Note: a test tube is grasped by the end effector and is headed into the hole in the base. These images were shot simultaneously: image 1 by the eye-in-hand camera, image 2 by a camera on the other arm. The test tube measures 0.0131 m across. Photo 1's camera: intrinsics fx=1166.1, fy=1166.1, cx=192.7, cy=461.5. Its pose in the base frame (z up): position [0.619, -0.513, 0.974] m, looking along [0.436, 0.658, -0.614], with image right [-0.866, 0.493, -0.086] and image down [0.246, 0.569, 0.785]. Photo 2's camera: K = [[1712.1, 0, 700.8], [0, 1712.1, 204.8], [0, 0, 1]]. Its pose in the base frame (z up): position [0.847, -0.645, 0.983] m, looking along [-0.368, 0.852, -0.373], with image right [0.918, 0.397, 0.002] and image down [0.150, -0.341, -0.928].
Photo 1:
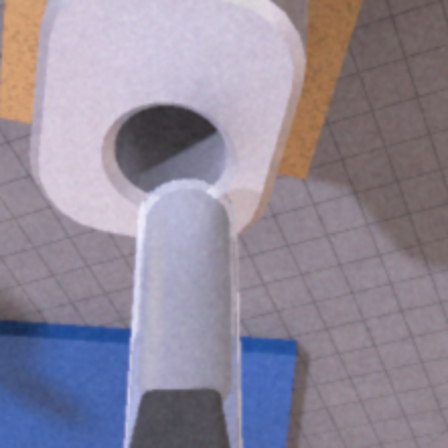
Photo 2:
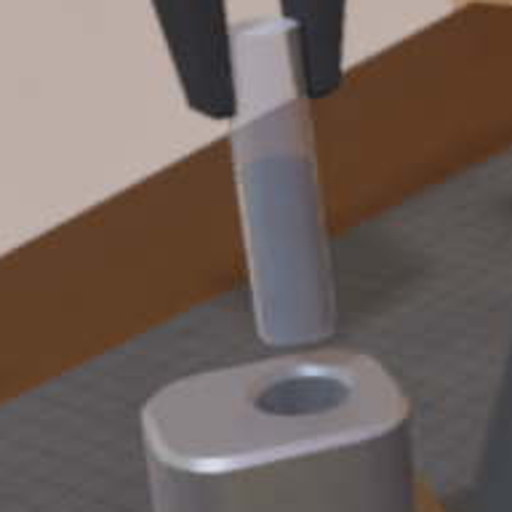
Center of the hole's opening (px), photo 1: (169, 161)
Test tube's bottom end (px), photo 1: (187, 214)
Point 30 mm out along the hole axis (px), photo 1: (144, 317)
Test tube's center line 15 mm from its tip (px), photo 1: (186, 293)
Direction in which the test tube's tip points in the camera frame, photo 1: [0.01, -0.78, 0.62]
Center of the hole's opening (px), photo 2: (302, 389)
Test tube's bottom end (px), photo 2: (298, 332)
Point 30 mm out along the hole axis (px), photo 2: (286, 227)
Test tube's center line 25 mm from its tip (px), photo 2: (279, 194)
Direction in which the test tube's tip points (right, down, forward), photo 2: [0.05, 0.95, 0.32]
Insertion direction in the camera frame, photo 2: [0.00, 0.93, 0.37]
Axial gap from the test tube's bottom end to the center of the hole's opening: 8.9 mm
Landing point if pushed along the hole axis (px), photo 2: (303, 379)
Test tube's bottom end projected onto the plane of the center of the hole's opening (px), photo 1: (193, 172)
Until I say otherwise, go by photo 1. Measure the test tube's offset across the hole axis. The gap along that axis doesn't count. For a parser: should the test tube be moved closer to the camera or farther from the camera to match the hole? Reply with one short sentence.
It should be moved closer to the camera.
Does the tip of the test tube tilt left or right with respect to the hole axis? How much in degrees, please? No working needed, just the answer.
4° left
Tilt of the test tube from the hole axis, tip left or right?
Left
